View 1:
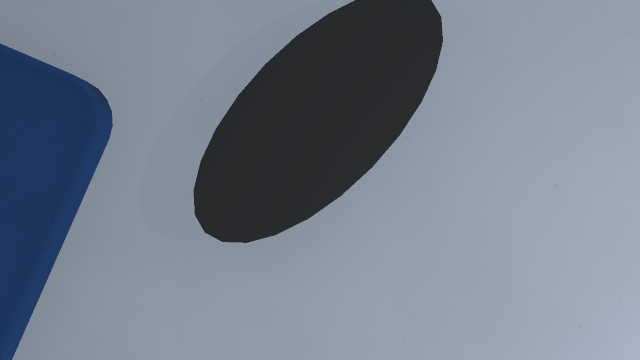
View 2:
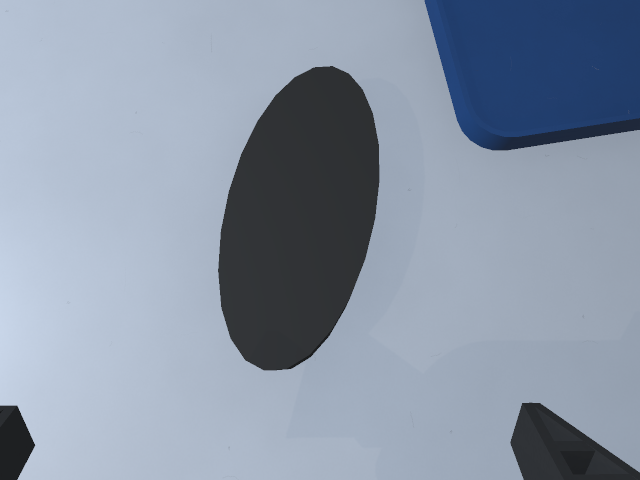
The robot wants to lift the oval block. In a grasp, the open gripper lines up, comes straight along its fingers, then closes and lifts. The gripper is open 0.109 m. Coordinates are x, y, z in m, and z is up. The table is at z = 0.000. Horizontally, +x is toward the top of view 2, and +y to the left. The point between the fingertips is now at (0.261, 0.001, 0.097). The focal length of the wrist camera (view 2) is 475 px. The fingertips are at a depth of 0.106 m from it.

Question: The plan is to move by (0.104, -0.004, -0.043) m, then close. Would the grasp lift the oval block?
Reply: No

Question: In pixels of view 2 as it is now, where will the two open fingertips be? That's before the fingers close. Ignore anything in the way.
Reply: (153, 110) and (449, 110)

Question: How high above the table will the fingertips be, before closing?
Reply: 0.054 m

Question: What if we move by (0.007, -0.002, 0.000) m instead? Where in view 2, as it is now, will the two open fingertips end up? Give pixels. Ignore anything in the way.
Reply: (42, 392) and (522, 389)

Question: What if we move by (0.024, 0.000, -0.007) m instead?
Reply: (59, 319) and (493, 317)

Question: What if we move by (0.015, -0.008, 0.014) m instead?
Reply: (35, 354) and (573, 351)
